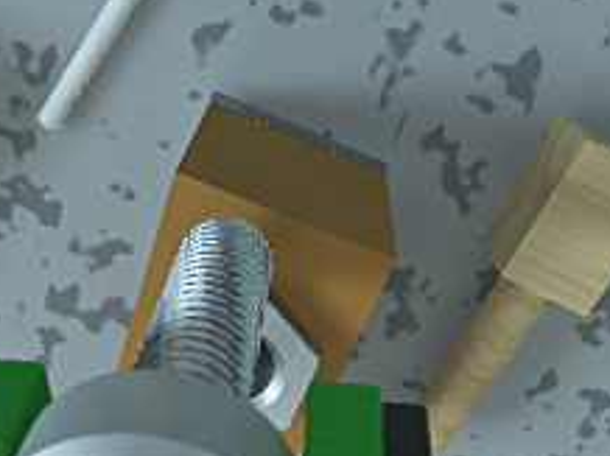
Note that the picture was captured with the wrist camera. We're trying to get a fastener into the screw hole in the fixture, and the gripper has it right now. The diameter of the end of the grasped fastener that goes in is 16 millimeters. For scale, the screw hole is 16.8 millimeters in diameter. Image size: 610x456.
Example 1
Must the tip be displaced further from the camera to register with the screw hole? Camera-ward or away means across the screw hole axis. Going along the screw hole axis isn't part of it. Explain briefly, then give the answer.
Tip at (227, 257), screw hole at (230, 371)
Gap along the axis ≈ 1.7 mm
Pushed straight in, it lands at (228, 253)
Its miss has a component of 113.0 px nearer to the camera
Scale that way ≈ 4.81 px/mm
Offset = 113.0 / 4.81 = 23.5 mm
=> Yes
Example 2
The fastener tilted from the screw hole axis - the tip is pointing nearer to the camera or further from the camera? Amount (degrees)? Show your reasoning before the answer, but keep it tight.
Tip at (227, 257)
50 mm back along its center line: (177, 436)
If it were straight, that would be at (177, 436)
The difference has a component of 0.0 px nearer to the camera
At about 6.47 px/mm, that's 0.0 / 6.47 = 0.0 mm
Its rear end leans asin(0.0 / 50) = 0° that way
=> 0°
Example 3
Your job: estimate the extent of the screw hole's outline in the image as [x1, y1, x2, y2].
[186, 332, 274, 407]
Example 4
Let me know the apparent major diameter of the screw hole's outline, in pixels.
89 px
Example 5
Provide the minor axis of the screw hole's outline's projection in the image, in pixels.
73 px
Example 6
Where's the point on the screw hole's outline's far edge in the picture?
(221, 405)
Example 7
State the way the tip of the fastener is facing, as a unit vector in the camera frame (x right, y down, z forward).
[0.03, -0.60, 0.80]
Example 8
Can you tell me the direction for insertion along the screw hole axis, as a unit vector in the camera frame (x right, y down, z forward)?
[0.03, -0.60, 0.80]
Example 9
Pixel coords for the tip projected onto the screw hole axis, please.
(229, 376)
